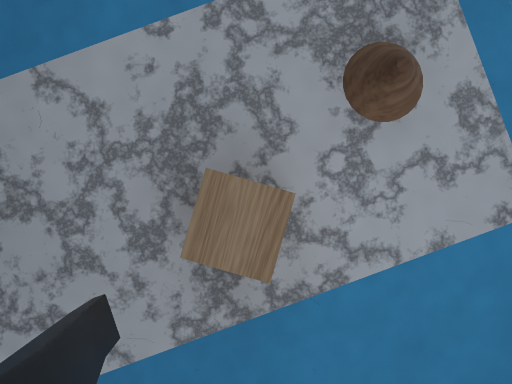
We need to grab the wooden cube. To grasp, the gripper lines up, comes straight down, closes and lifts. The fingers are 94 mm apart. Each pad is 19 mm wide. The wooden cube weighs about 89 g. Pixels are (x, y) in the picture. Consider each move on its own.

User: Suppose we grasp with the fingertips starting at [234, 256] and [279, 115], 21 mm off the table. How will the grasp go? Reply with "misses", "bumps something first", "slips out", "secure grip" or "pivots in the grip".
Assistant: bumps something first

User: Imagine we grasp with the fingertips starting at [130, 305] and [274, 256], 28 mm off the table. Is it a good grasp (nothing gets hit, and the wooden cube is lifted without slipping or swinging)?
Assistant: No.

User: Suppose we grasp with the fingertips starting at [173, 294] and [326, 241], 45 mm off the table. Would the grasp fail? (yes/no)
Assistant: yes

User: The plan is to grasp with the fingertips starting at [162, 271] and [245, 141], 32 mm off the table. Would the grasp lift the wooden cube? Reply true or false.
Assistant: true

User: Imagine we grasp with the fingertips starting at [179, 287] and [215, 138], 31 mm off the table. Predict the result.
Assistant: It's held firmly, and lifts cleanly.

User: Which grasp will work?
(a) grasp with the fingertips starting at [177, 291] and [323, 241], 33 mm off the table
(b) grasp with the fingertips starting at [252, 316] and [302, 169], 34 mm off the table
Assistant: (b)
